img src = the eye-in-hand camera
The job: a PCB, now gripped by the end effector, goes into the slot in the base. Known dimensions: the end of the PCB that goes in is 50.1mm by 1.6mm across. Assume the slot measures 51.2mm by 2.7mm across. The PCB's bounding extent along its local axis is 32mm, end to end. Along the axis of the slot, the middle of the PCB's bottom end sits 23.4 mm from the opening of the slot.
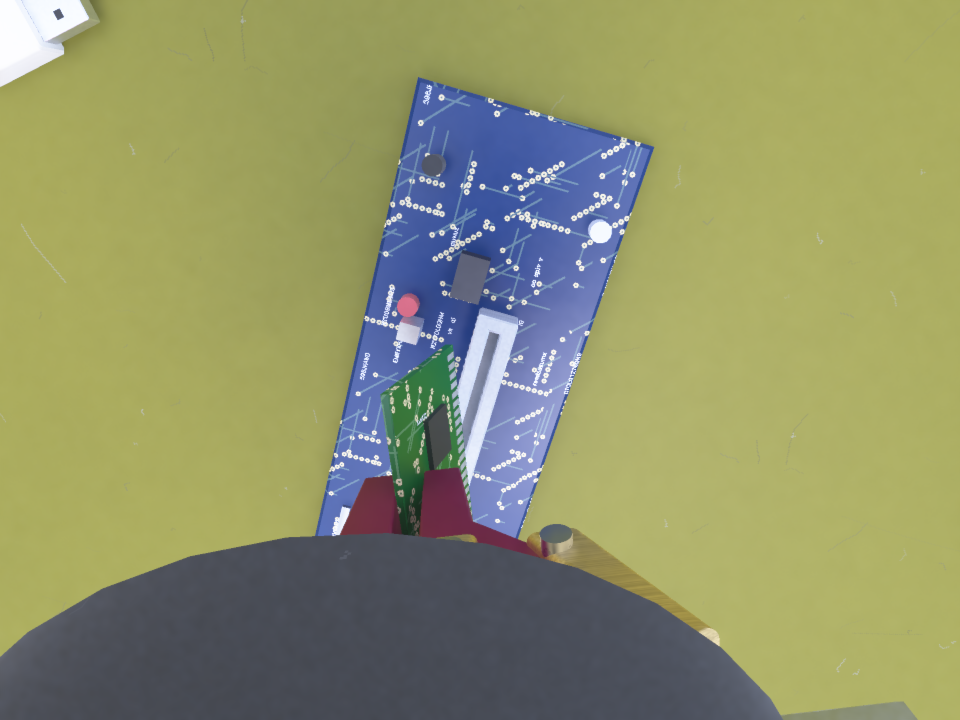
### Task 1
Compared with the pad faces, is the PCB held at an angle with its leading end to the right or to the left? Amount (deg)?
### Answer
right, 19°
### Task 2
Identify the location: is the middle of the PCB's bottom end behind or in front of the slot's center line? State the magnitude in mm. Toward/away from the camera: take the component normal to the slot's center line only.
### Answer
in front, 4.1 mm
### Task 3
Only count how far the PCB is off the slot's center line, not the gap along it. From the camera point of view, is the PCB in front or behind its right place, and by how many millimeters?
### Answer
In front, 4.1 mm
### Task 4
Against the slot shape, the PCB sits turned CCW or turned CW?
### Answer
CCW
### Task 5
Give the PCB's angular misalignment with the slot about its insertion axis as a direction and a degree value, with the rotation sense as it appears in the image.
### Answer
anticlockwise 22 deg
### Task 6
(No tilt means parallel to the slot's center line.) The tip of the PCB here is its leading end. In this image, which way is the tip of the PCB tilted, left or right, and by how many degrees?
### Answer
Right, 14 degrees
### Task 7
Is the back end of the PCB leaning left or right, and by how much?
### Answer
Left, 14°
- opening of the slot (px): (466, 427)
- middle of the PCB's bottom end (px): (462, 456)
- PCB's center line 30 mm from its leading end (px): (408, 528)
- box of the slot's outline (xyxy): [436, 332, 500, 513]
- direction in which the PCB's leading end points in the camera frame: [0.29, -0.28, 0.92]
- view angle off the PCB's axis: 31°
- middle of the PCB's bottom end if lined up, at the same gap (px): (459, 472)
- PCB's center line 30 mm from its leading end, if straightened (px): (448, 537)
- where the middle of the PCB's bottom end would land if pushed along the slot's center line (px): (469, 413)
